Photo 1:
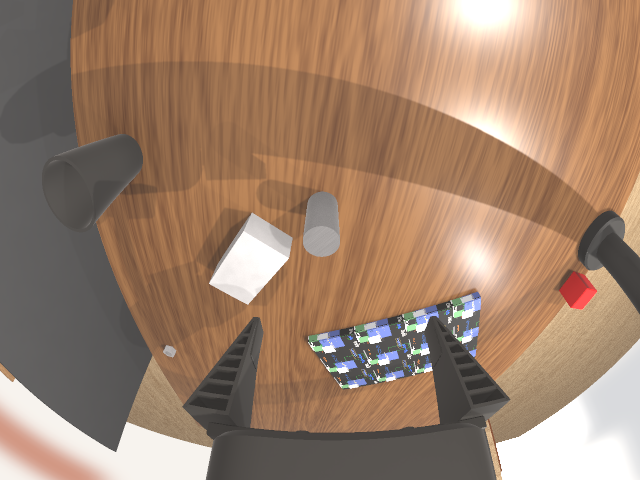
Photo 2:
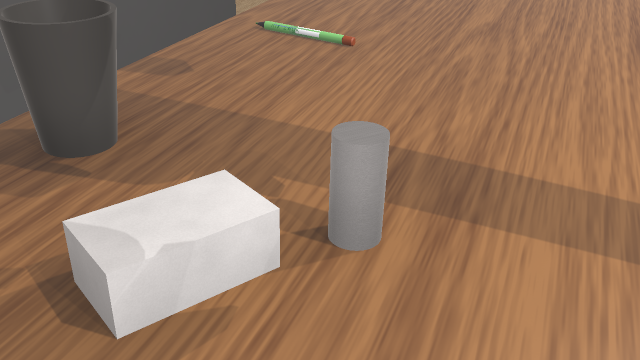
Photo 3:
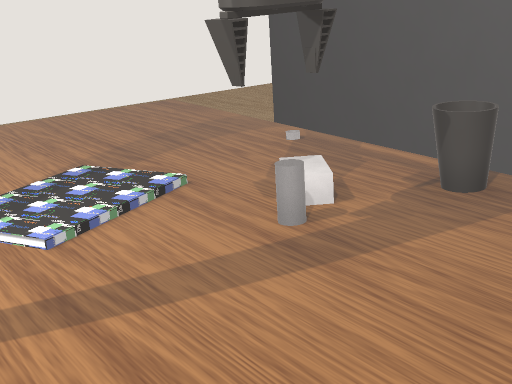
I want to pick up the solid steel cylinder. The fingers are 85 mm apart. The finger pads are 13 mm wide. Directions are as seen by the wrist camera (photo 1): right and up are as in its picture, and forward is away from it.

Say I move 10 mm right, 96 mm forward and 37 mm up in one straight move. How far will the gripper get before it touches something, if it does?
All the way

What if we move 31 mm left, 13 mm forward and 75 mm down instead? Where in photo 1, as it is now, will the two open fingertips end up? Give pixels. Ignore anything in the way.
[226, 421] and [359, 429]

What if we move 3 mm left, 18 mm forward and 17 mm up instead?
[261, 286] and [411, 286]

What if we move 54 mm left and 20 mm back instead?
[150, 328] and [324, 342]

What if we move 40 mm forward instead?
[274, 306] and [405, 306]
